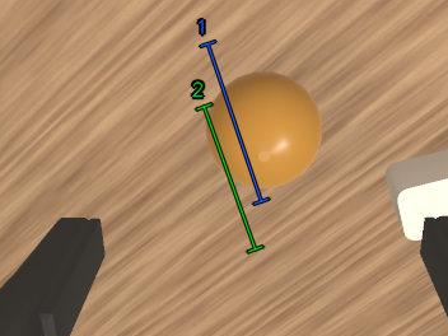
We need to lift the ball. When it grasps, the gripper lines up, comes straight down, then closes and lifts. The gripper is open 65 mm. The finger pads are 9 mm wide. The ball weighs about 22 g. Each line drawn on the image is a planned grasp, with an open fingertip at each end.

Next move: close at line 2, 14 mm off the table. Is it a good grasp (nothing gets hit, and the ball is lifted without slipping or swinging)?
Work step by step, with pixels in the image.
Open fingertips: [204, 106] and [255, 249]
Way in: a finger hits the ball at [212, 118].
Answer: No
